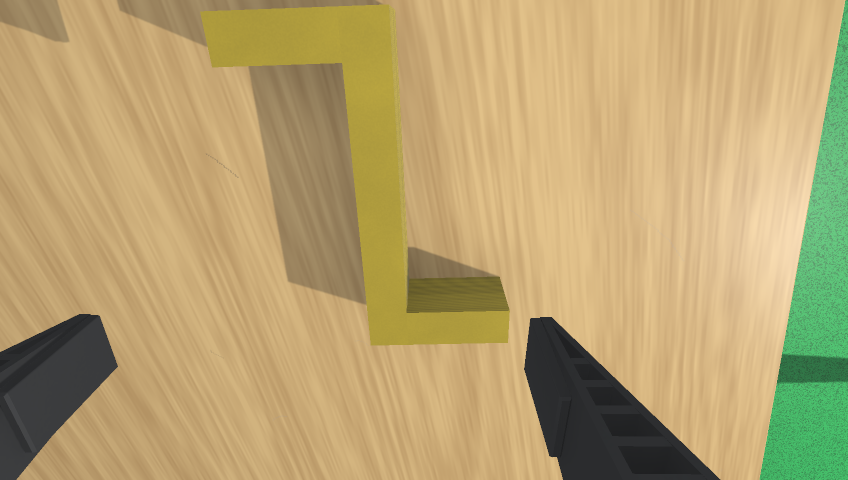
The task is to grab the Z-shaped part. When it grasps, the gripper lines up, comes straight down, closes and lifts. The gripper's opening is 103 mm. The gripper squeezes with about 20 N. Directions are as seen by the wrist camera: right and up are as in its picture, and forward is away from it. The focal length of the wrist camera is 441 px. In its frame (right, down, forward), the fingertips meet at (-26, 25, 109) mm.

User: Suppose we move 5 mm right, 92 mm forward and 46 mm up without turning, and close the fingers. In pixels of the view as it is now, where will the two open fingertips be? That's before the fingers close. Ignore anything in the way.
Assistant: (264, 193) and (490, 194)

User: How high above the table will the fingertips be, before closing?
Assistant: 19 mm

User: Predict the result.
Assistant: It's held firmly, and lifts cleanly.
